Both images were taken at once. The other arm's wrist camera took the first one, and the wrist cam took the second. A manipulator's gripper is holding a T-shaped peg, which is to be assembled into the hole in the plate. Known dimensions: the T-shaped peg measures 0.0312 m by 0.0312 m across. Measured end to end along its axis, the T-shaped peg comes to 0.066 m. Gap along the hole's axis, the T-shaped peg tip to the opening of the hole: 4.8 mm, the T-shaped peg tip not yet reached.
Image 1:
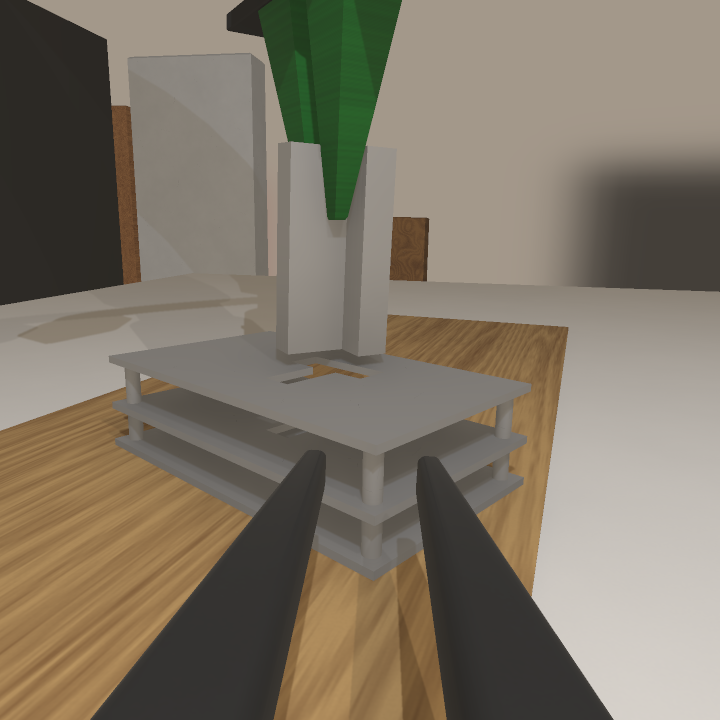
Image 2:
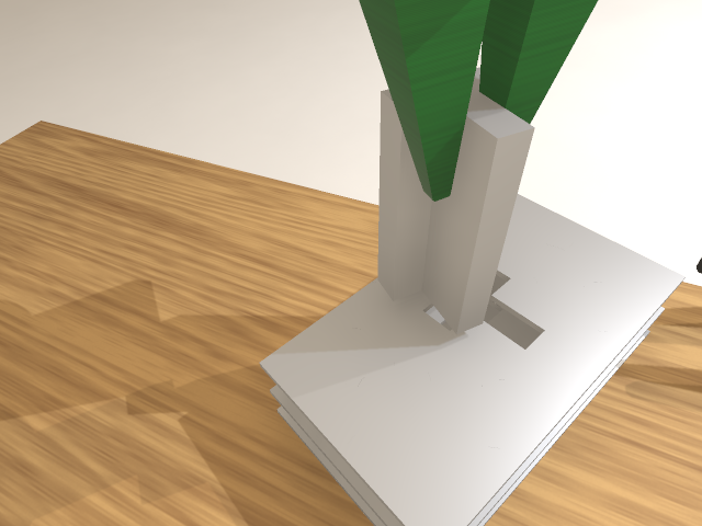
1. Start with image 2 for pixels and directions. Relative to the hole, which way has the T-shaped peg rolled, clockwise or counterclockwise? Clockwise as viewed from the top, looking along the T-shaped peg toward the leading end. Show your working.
Across its leading end, its midline runs from (400, 311) to (481, 279)
Matched to the hole, that would run from (408, 320) to (472, 272)
So it's rolled about 16° clockwise
Answer: clockwise

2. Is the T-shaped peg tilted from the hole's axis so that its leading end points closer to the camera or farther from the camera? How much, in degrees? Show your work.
If it were straight, the T-shaped peg would be seen about 41° from end-on
It's seen about 43° from end-on
Its top leans 43 - 41 = 2° farther from the camera, so its leading end points closer to the camera
Answer: 2° closer
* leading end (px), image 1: (323, 347)
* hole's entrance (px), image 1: (314, 372)
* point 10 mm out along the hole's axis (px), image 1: (314, 341)
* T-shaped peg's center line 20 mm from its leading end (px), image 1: (324, 289)
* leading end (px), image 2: (441, 295)
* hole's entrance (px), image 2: (492, 310)
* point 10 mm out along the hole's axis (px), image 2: (497, 290)
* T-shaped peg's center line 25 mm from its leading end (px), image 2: (451, 237)
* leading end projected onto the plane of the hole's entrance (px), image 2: (440, 304)
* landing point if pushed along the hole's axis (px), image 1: (323, 360)

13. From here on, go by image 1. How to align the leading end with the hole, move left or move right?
left

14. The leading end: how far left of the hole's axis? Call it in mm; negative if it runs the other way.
-2.9

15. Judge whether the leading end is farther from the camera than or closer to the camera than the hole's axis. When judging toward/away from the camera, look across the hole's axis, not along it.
farther
